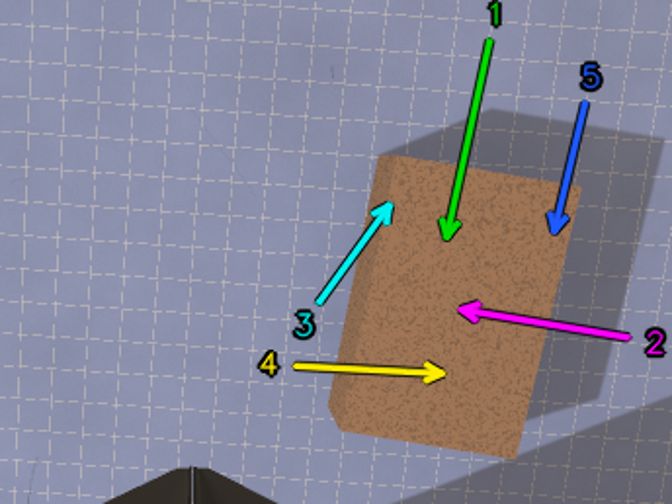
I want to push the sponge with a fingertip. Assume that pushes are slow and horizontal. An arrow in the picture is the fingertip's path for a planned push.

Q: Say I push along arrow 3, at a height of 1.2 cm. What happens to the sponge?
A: It slides, and turns clockwise by about 15° (seen from above).
